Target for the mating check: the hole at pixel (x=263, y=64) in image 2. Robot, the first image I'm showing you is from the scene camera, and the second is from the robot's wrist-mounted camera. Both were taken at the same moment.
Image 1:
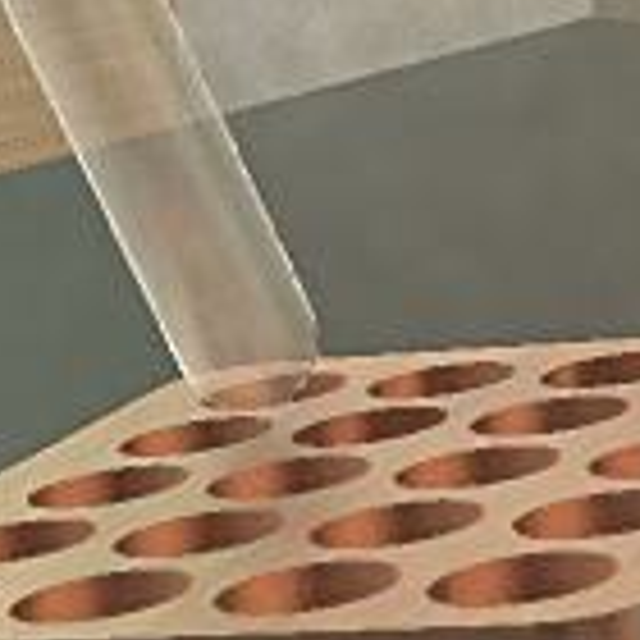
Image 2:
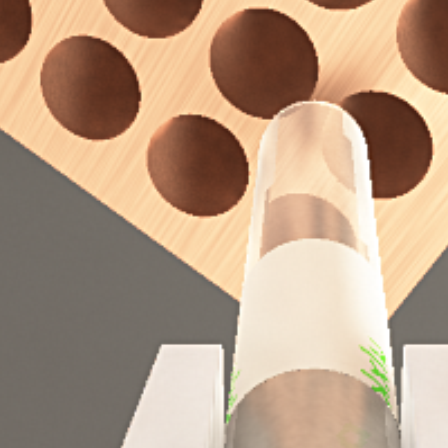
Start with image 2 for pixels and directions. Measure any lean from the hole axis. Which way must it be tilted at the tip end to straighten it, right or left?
right

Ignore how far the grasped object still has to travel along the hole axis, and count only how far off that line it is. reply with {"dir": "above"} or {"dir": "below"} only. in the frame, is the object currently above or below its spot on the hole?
{"dir": "below"}

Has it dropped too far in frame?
Yes
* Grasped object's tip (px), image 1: (277, 403)
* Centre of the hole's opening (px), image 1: (369, 426)
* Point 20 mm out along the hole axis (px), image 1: (338, 237)
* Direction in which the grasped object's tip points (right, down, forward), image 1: [0.39, 0.84, 0.38]
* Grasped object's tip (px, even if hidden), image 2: (312, 137)
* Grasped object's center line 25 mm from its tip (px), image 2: (312, 202)
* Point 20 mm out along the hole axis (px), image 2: (217, 106)
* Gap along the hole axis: 0.0022 m
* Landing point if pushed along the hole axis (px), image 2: (317, 132)
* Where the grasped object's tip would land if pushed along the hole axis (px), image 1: (280, 423)
